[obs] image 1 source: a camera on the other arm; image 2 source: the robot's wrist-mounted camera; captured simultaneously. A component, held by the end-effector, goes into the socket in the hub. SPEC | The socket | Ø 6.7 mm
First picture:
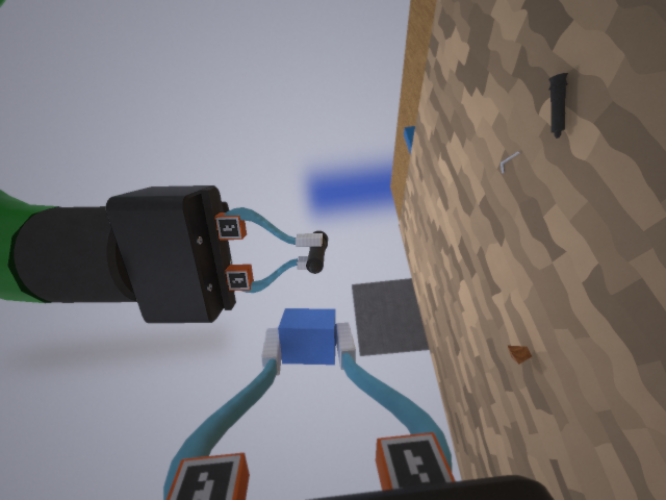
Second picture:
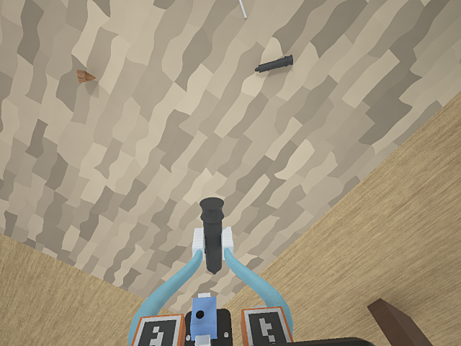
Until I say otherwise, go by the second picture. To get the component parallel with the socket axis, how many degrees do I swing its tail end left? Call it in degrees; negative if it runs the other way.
-1
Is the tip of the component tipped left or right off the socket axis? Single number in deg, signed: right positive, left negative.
1
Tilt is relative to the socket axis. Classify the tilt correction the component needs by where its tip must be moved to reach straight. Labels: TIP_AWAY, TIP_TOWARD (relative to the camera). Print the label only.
TIP_TOWARD
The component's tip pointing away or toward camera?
away
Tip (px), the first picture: (313, 270)
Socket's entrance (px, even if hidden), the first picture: (305, 329)
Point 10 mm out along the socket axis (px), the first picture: (307, 317)
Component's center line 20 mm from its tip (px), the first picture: (316, 257)
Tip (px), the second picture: (214, 272)
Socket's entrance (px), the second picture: (200, 314)
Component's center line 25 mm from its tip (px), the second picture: (213, 245)
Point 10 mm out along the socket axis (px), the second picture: (199, 305)
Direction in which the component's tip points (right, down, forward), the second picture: [0.00, 0.92, 0.39]
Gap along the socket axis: 41.4 mm
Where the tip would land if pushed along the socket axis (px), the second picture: (215, 312)
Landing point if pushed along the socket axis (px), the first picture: (304, 308)
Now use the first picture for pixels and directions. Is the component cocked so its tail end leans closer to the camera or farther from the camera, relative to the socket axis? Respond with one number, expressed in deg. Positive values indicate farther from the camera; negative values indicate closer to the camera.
1
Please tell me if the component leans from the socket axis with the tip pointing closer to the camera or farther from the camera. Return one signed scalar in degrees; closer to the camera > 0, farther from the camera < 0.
1
